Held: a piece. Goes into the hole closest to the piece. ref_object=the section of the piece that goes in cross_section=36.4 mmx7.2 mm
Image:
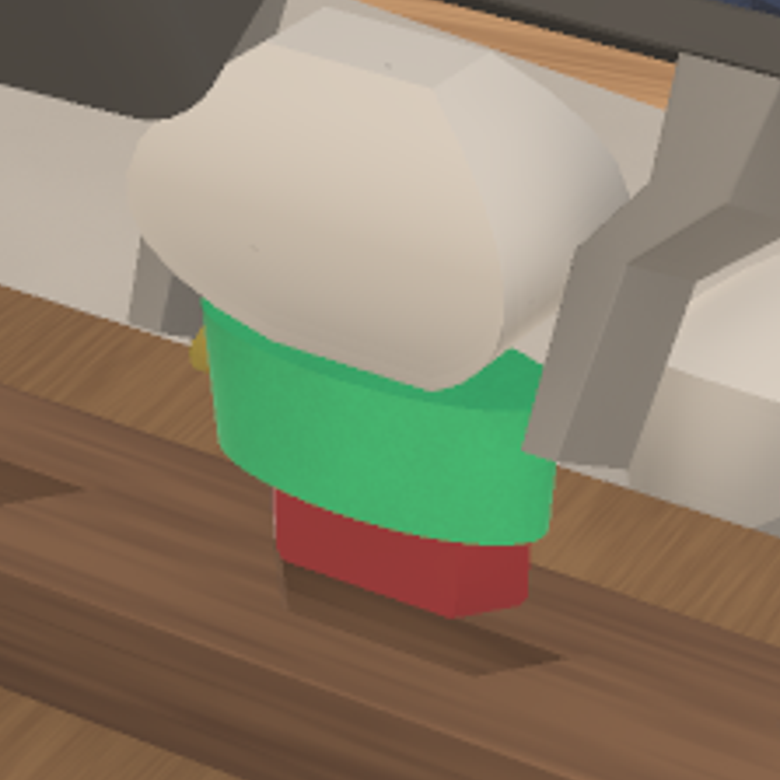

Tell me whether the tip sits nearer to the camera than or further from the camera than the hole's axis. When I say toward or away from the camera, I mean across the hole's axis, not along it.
Nearer

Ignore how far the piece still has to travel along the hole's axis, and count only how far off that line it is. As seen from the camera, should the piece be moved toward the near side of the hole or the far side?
far
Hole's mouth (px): (402, 619)
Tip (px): (381, 576)
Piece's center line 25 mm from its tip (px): (380, 389)
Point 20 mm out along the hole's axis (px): (402, 476)
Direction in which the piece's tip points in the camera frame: [-0.04, 0.77, 0.64]
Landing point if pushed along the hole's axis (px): (381, 635)
